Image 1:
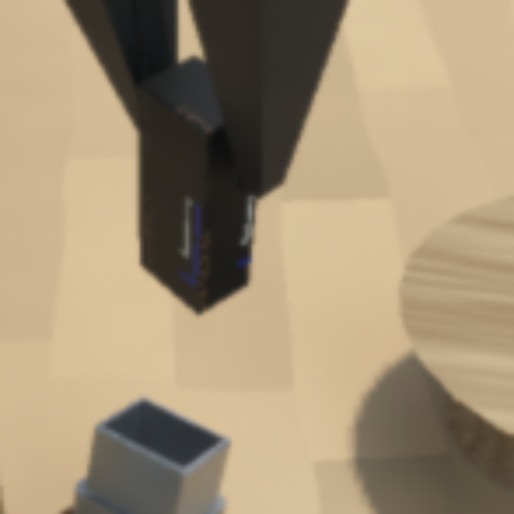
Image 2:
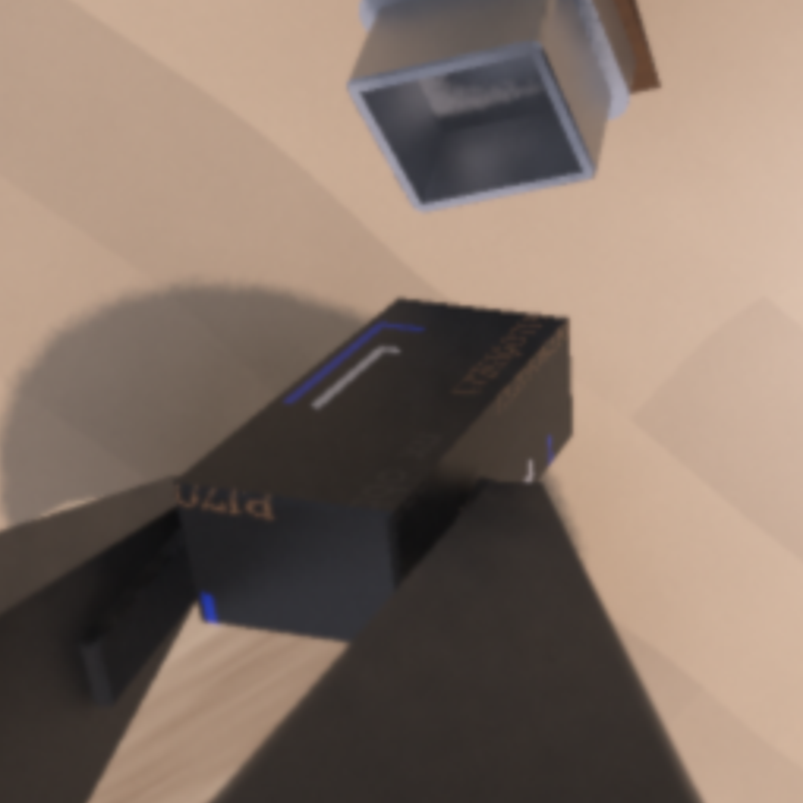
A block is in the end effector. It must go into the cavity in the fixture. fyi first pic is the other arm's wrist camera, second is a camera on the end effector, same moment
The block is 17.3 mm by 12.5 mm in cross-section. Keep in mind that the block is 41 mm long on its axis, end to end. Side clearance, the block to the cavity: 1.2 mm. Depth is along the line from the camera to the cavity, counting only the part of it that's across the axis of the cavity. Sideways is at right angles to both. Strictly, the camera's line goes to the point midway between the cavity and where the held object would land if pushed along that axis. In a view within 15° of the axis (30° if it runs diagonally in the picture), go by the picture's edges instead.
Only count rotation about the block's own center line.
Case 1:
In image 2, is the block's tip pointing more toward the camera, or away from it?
away
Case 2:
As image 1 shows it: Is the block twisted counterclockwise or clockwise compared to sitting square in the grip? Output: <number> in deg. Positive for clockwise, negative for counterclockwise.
2
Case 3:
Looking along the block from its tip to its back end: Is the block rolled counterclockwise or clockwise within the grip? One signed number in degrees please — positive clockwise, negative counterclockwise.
-2
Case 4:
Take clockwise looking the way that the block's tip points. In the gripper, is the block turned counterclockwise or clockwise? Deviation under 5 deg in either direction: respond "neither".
neither
